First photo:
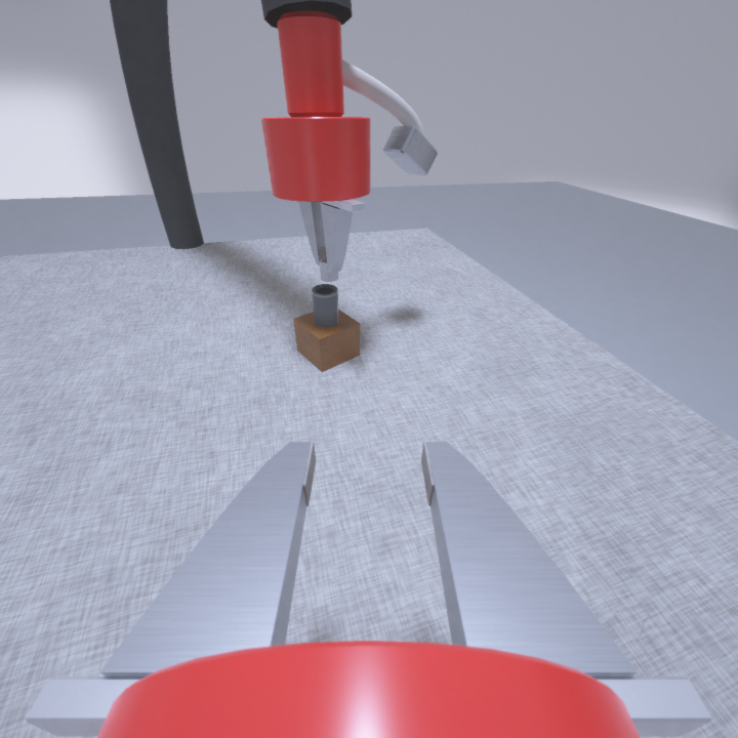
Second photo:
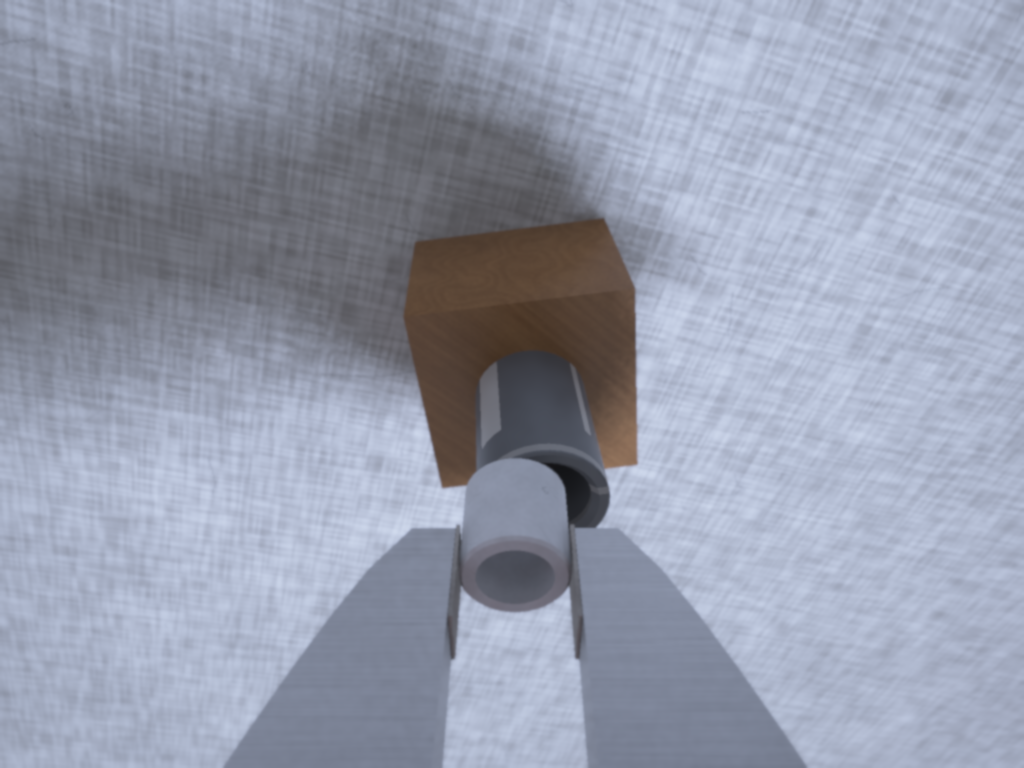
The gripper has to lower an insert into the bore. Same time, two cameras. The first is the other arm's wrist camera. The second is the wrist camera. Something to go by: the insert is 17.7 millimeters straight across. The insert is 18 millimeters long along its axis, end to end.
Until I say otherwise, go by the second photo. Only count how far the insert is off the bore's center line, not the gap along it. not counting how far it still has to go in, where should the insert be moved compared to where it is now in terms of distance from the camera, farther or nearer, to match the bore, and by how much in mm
farther, 9 mm
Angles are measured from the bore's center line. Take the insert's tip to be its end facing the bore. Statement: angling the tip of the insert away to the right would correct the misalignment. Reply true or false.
false
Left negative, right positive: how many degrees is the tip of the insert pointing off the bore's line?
3°
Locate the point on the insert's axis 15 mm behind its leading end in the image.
(515, 562)
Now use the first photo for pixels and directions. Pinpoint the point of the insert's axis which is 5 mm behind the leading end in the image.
(329, 273)
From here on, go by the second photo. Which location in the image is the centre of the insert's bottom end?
(515, 496)
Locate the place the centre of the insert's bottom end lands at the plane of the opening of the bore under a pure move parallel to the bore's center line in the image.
(513, 470)
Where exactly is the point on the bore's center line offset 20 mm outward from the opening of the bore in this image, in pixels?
(555, 588)
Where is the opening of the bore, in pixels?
(544, 504)
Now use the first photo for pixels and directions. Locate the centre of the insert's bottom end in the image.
(329, 278)
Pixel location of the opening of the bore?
(324, 289)
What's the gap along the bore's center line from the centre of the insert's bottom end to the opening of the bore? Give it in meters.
0.007 m
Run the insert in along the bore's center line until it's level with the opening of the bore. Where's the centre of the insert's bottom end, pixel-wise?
(329, 285)
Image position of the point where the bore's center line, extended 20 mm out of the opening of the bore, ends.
(323, 269)
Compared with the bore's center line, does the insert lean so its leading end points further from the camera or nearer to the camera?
Nearer
